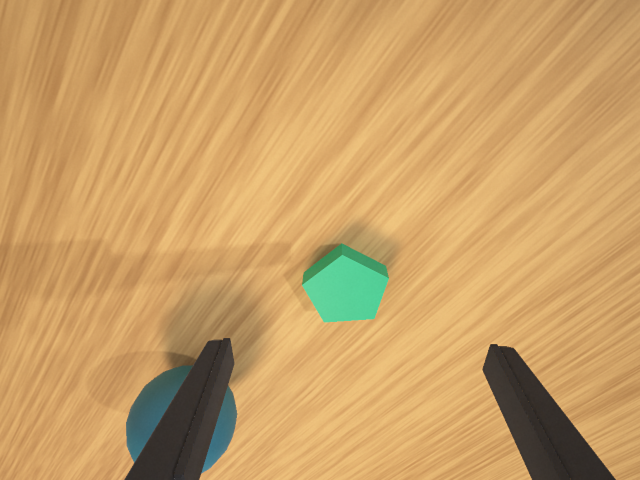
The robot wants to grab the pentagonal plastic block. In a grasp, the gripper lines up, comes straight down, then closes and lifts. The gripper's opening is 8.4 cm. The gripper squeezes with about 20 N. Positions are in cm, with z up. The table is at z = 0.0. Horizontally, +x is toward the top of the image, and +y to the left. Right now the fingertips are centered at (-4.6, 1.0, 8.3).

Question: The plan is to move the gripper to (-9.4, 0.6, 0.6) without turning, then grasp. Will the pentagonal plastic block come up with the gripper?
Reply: Yes

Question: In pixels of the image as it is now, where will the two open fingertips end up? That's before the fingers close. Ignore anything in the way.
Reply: (281, 311) and (424, 314)

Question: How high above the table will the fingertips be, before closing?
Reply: 0.6 cm

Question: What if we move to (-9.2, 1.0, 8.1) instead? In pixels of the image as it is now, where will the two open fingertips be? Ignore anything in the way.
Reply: (247, 430) and (457, 436)

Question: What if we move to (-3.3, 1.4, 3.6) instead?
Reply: (245, 248) and (441, 251)
